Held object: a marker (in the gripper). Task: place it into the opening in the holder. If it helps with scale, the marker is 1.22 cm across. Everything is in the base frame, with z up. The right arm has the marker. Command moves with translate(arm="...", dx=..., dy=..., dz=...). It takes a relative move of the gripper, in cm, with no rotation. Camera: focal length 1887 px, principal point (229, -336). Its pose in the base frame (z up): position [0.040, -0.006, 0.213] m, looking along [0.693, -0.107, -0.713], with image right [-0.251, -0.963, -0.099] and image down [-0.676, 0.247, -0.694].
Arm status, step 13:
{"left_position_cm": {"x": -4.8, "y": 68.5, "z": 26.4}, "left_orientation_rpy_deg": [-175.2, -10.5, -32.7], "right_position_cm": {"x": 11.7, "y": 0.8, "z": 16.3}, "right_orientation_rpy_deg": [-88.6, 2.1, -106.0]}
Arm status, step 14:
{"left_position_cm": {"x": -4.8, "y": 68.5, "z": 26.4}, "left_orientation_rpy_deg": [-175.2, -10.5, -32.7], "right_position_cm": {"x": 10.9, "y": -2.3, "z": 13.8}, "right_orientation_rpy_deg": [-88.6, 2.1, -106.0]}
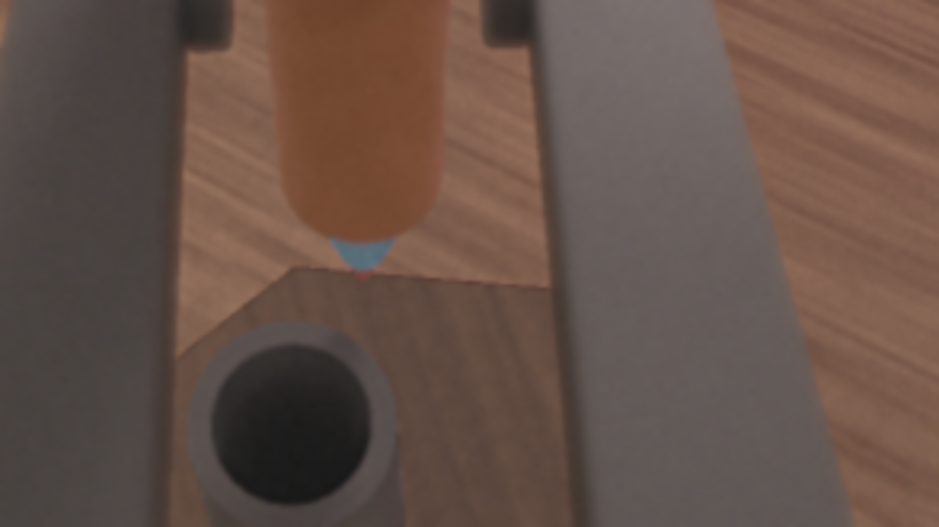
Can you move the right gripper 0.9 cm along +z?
translate(arm="right", dx=0.0, dy=0.0, dz=0.9)
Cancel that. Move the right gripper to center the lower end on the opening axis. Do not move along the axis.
translate(arm="right", dx=-0.9, dy=0.9, dz=0.0)
